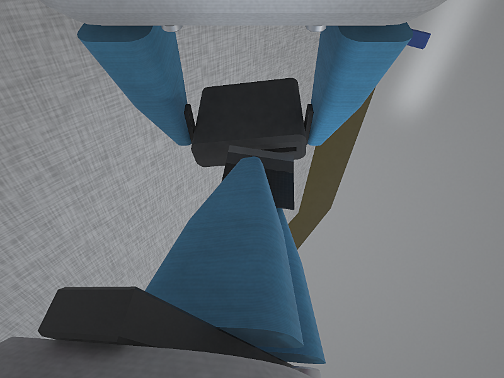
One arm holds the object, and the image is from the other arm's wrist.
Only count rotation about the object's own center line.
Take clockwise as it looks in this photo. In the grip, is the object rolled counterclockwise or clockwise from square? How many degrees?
clockwise, 27 deg

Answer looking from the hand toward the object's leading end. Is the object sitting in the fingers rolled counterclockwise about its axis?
no

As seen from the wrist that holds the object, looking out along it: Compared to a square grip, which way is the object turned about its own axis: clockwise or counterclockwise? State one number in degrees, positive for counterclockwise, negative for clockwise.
-27
